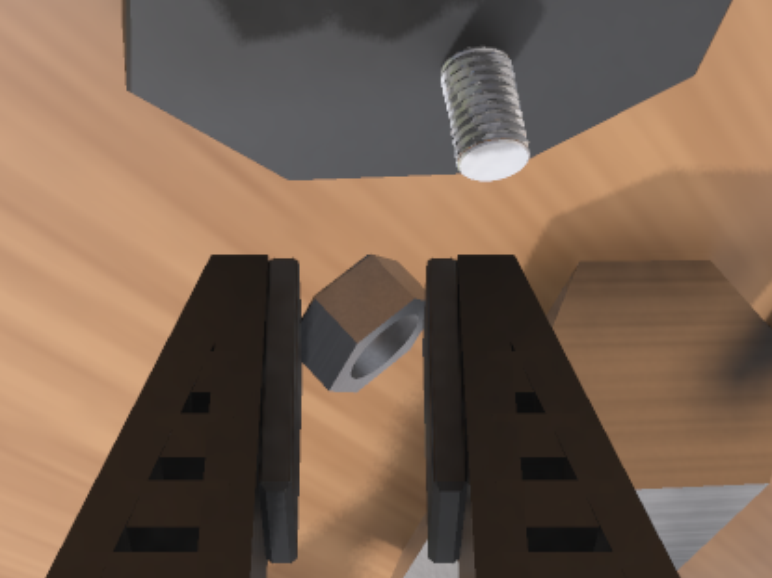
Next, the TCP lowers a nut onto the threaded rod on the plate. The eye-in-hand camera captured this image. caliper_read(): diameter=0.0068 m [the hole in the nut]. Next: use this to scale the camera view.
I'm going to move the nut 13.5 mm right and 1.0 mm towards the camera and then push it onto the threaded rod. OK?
Not yet. Tilt the nut's rear end 33 deg left and 8 deg towards the camera, pivoting on its leading end. Then make that move, and push it straight on.

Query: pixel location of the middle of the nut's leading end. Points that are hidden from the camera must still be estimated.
(340, 300)

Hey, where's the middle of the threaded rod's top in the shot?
(494, 162)

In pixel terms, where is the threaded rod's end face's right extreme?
(530, 156)

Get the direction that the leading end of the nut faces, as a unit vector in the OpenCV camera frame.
[-0.66, -0.68, 0.32]

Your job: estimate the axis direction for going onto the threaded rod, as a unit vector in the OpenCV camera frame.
[-0.12, -0.87, 0.48]

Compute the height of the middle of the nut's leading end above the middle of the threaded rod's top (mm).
9.4

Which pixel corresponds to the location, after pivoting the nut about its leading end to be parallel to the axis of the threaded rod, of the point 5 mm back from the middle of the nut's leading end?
(348, 358)

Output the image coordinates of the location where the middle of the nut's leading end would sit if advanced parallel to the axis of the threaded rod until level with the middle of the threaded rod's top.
(326, 197)

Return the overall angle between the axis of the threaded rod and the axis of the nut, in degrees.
34
